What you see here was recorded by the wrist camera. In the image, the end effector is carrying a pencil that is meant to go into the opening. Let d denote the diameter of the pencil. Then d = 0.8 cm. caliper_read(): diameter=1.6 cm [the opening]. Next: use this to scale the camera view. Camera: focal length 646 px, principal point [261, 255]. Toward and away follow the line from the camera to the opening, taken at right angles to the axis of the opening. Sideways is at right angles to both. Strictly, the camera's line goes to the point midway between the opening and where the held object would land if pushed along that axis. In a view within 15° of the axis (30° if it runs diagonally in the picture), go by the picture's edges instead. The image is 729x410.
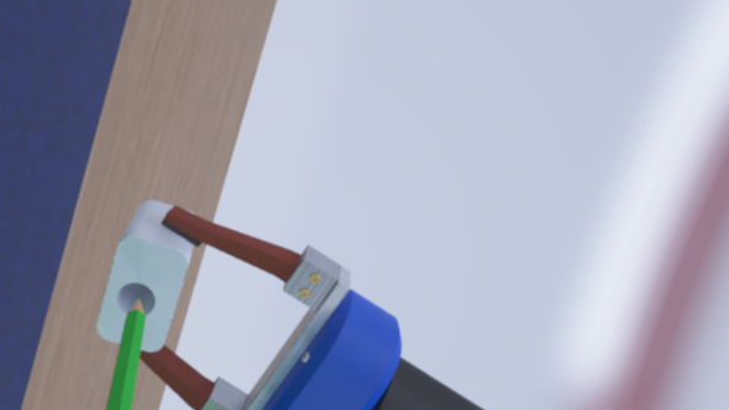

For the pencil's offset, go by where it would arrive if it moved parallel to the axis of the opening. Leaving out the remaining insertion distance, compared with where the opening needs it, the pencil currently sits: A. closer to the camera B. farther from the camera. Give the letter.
A
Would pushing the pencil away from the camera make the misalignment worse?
No
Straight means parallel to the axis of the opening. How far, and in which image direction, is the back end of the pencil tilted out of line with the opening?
5° to the right
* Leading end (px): [139, 298]
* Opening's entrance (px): [136, 300]
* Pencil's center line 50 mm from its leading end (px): [126, 364]
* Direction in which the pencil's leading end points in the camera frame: [-0.09, -0.37, 0.92]
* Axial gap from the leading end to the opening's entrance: 9.4 mm
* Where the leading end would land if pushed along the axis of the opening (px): [143, 288]
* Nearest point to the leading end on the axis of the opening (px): [132, 310]
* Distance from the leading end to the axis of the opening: 6.1 mm
